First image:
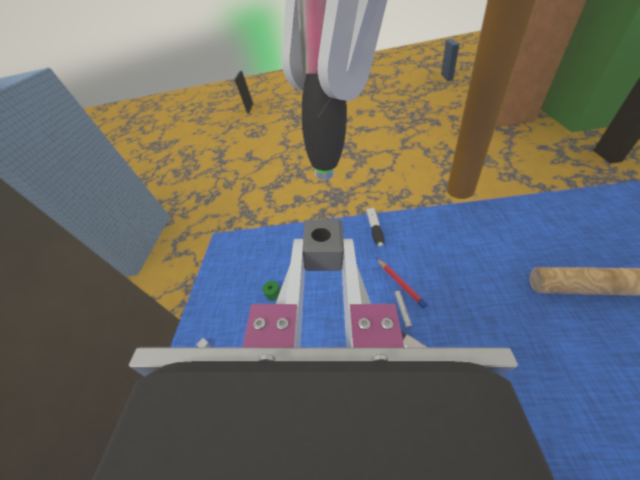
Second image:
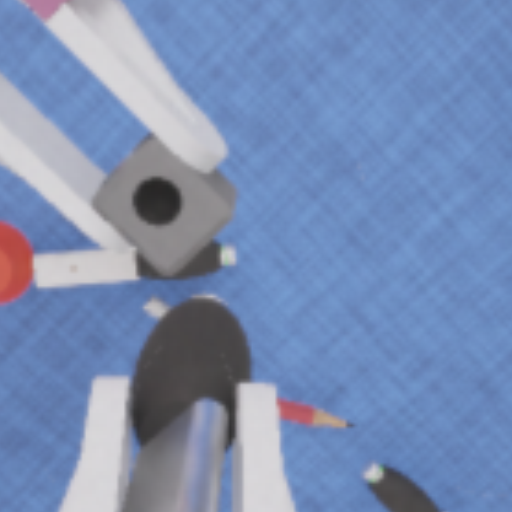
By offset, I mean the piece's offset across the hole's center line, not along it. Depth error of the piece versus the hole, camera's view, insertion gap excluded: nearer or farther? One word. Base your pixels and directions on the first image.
farther
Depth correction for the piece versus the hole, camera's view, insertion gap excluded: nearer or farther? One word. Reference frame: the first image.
nearer
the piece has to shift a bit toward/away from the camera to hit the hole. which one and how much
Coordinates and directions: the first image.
toward, 16.7 mm
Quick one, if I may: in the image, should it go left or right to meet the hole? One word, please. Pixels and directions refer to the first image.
left
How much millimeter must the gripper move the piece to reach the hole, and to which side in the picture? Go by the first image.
1.7 mm to the left
